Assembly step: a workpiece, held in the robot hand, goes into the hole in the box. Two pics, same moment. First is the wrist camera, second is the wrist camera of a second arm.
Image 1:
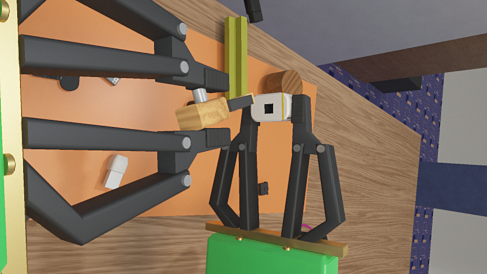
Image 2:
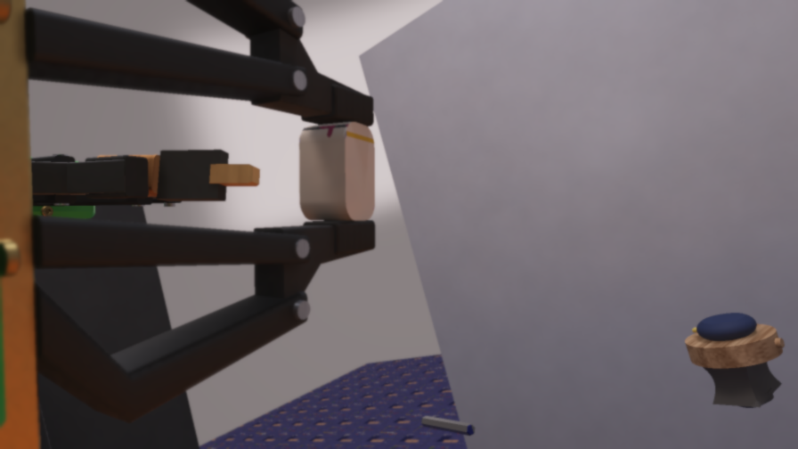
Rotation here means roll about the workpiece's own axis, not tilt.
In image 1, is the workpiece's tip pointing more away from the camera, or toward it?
away
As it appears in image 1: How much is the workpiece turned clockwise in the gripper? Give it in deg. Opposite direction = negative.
-7.5
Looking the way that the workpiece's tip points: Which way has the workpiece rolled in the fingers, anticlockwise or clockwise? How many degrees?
anticlockwise, 7.5 degrees
